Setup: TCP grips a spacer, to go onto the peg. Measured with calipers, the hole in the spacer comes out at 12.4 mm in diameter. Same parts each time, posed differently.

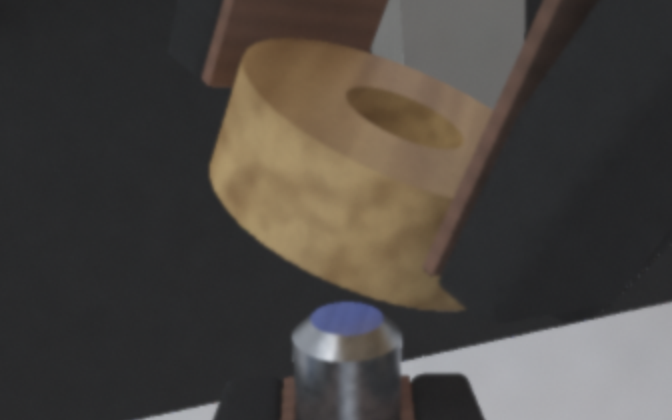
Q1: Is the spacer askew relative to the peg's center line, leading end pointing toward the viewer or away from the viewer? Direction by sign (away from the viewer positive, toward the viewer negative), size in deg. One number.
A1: 3
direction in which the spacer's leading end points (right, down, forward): [-0.34, 0.74, 0.58]

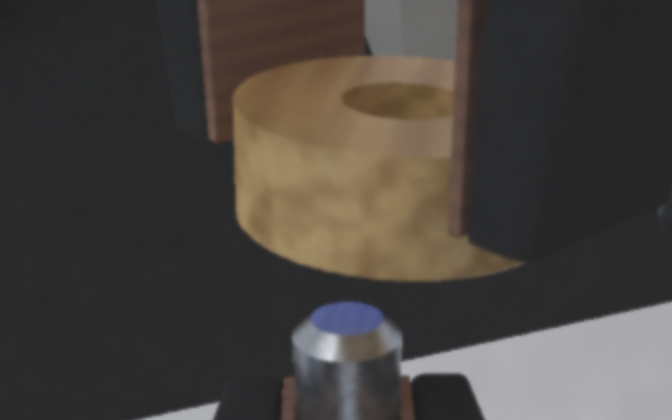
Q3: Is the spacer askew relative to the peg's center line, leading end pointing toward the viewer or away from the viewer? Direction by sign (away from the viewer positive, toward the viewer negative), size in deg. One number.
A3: 0
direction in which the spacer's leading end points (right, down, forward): [-0.03, 0.82, 0.57]

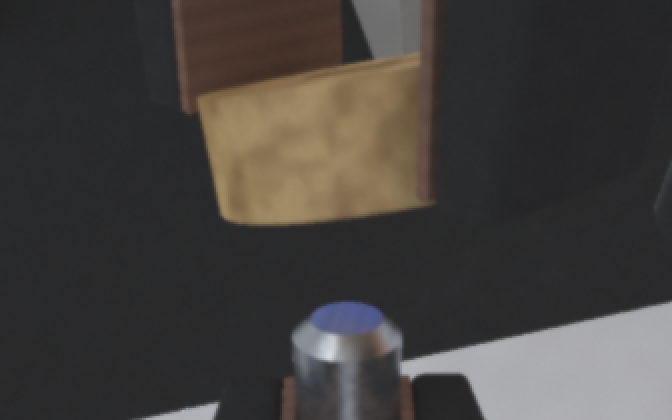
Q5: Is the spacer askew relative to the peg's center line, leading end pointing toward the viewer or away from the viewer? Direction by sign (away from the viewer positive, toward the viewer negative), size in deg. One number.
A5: -12
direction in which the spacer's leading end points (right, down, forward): [0.16, 0.91, 0.37]

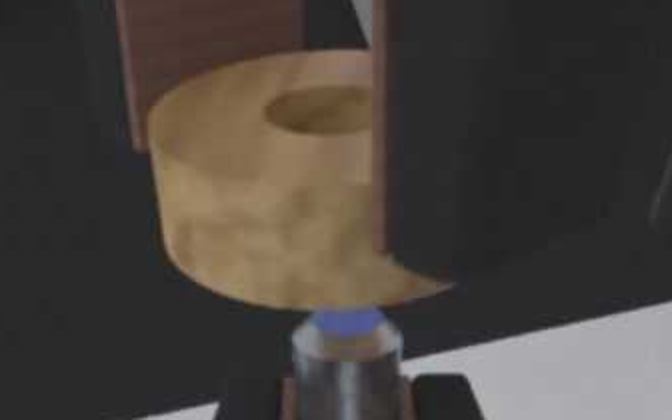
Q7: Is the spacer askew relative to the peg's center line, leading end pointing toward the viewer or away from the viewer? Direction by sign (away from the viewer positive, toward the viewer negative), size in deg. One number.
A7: 4
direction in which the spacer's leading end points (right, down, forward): [0.03, 0.78, 0.62]

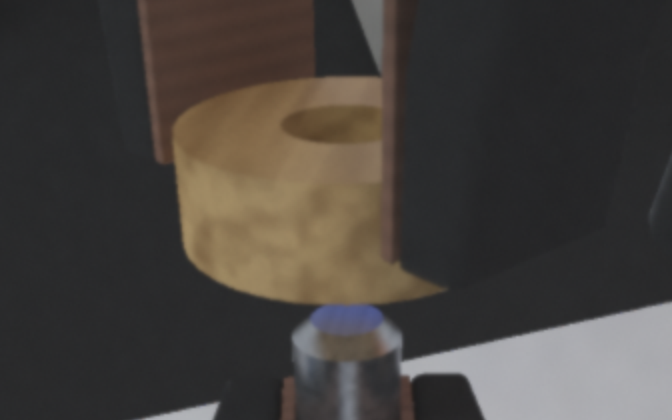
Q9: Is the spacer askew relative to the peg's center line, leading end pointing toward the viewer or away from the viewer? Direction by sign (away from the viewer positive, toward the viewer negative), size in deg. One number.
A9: 0
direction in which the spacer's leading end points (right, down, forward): [0.01, 0.82, 0.57]

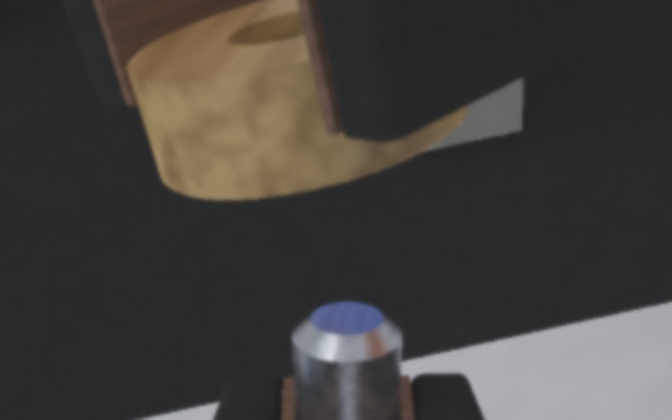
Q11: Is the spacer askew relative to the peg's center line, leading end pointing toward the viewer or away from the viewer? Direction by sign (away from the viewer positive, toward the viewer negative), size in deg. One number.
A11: -1
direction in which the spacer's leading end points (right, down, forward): [0.21, 0.81, 0.55]

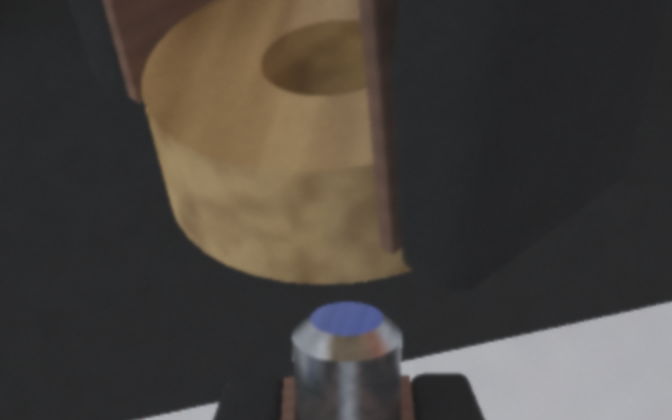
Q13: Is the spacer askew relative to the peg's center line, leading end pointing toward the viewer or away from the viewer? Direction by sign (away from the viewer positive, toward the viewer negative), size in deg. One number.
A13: 15
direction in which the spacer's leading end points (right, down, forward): [0.10, 0.64, 0.76]

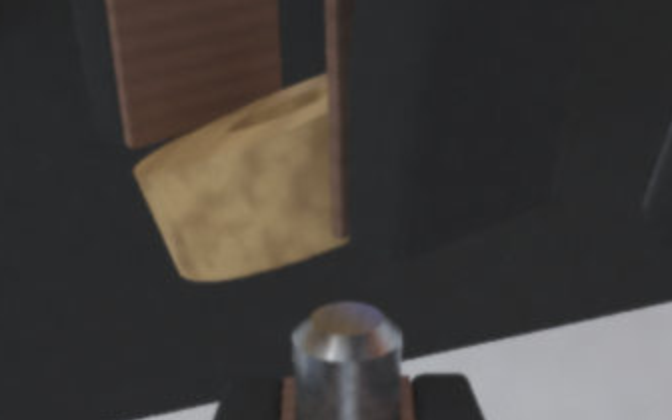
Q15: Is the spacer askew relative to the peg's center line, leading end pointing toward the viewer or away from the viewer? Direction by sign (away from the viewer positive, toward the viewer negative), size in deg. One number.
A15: -9
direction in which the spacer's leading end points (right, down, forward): [0.35, 0.84, 0.42]
